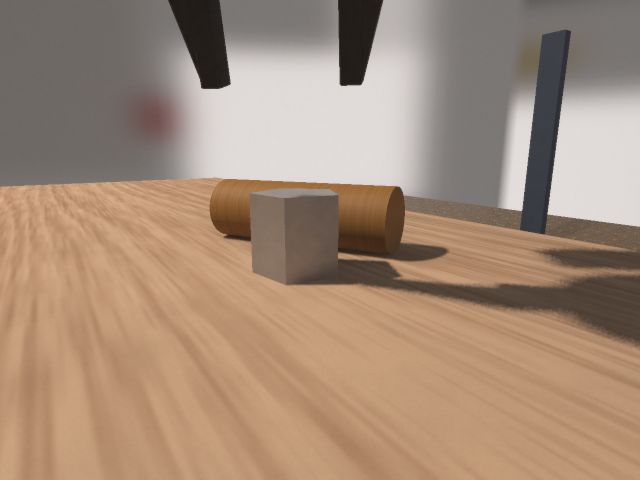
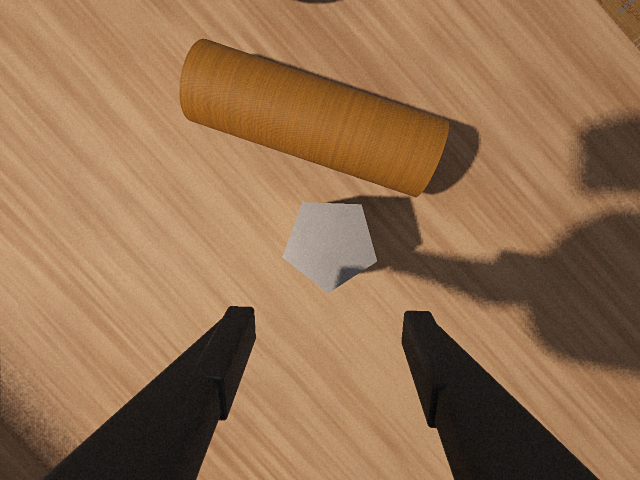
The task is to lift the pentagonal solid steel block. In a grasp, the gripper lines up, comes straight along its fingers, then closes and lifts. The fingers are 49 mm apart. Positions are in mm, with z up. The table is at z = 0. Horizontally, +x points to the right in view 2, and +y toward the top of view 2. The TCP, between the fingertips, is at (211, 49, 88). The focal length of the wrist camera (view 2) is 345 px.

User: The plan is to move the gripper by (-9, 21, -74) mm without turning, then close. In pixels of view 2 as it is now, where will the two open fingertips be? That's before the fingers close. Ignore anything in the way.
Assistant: (268, 245) and (357, 247)

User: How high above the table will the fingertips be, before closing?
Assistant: 14 mm

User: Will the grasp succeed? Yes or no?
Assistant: No

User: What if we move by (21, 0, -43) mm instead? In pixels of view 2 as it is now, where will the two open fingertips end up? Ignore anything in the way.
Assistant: (321, 296) and (429, 298)

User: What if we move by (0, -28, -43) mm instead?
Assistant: (276, 355) and (382, 358)
